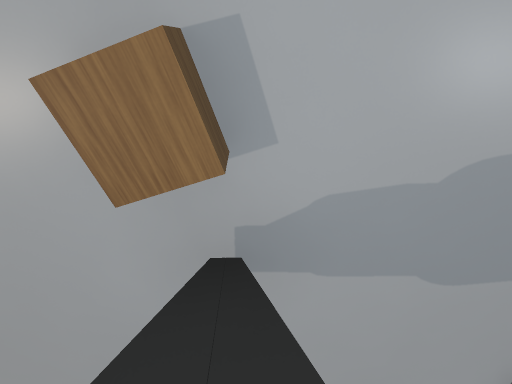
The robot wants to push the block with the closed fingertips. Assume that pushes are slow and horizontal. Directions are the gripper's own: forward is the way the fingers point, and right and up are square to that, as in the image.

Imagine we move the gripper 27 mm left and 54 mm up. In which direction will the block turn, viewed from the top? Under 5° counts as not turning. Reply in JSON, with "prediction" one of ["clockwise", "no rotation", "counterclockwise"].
{"prediction": "clockwise"}

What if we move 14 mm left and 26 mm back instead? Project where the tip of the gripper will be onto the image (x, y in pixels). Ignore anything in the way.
(176, 336)

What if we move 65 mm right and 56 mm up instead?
(438, 132)
